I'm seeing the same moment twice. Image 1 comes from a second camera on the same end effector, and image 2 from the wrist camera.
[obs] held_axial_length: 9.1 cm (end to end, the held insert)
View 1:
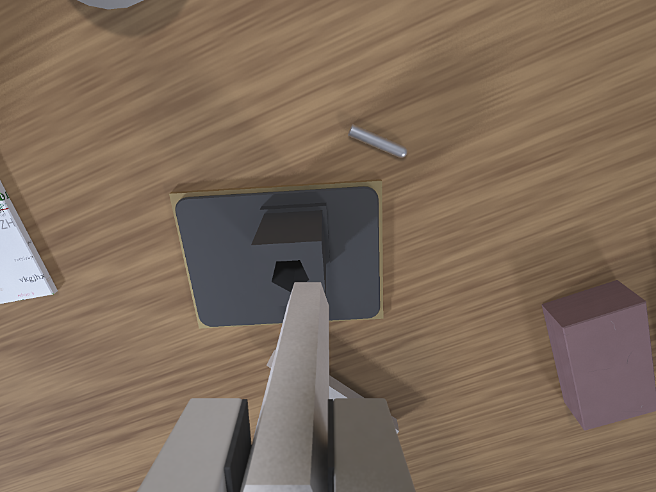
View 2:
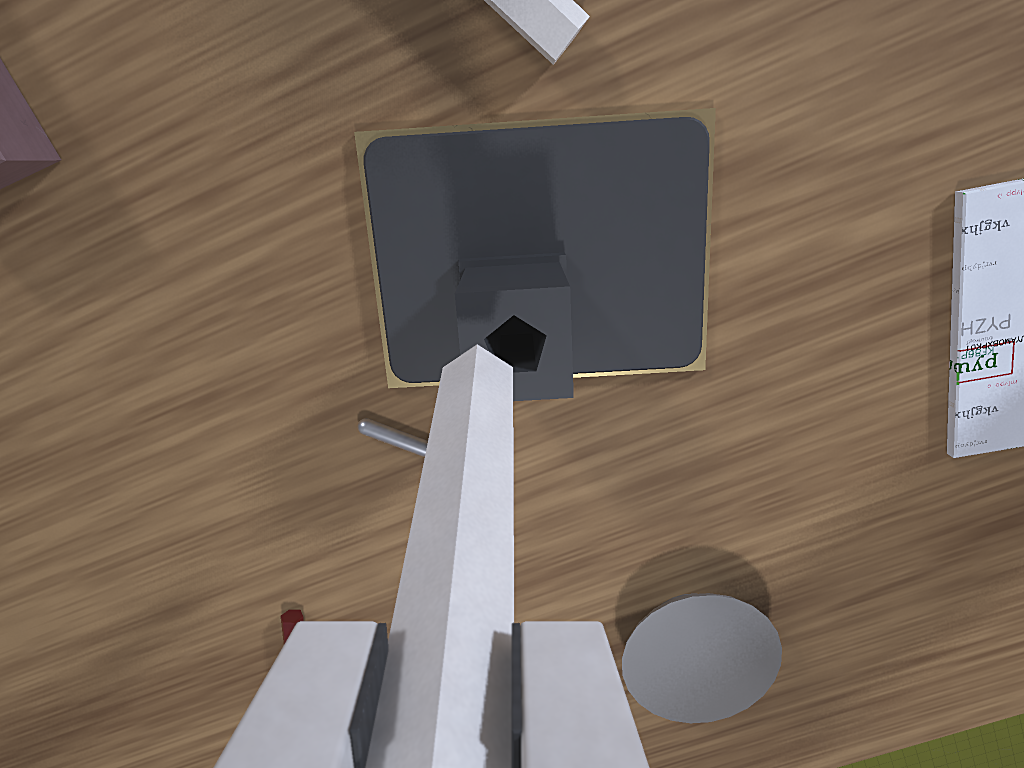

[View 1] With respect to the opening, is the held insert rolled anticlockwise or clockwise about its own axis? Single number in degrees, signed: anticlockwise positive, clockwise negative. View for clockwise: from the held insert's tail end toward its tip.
-4
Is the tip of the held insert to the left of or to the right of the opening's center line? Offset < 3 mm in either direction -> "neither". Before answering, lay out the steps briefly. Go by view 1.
Tip at [307, 299], opening at [289, 275]
Gap along the axis ≈ 20.6 mm
Pushed straight in, it lands at [310, 273]
Its miss has a component of 19.9 px to the right
Scale that way ≈ 2.44 px/mm
Offset = 19.9 / 2.44 = 8.2 mm
Answer: Right
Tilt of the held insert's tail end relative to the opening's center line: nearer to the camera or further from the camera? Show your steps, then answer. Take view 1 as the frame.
If it were straight, the held insert would be seen about 31° from end-on
It's seen about 21° from end-on
Its tail end leans 31 - 21 = 10° nearer to the camera, so its tip points further from the camera
Answer: Nearer
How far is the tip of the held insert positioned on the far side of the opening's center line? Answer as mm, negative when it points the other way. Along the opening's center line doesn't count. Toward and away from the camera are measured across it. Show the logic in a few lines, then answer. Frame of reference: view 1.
View 1: tip at [307, 299], opening at [289, 275]
View 2: tip at [478, 377], opening at [515, 347]
Let g be the gap along the axis, d the offset away from view 1's camera, and s the offset to the right in view 1
s ≈ 8.2 mm
In view 1 it looks 7.5 mm out along the axis: 0.47 g + 0.88 d - 0.04 s = 7.5
In view 2 it looks 6.6 mm out along the axis: 0.28 g - 0.95 d - 0.15 s = 6.6
Solving: g = 20.7 mm, d = -2.1 mm
Answer: -2.1
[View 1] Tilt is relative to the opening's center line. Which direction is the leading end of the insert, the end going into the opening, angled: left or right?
right
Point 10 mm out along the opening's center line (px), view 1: [287, 287]
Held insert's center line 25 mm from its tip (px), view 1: [304, 329]
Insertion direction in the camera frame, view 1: [0.00, -0.40, 0.92]
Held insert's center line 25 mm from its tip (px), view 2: [472, 441]
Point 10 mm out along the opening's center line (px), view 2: [515, 358]
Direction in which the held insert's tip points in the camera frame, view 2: [0.00, -0.49, 0.87]
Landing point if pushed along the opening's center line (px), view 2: [482, 350]
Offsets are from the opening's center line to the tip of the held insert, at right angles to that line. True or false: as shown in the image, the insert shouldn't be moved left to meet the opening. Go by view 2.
True
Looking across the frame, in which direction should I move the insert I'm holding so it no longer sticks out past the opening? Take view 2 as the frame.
To the right.
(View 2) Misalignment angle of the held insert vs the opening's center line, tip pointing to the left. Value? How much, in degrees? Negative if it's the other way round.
1
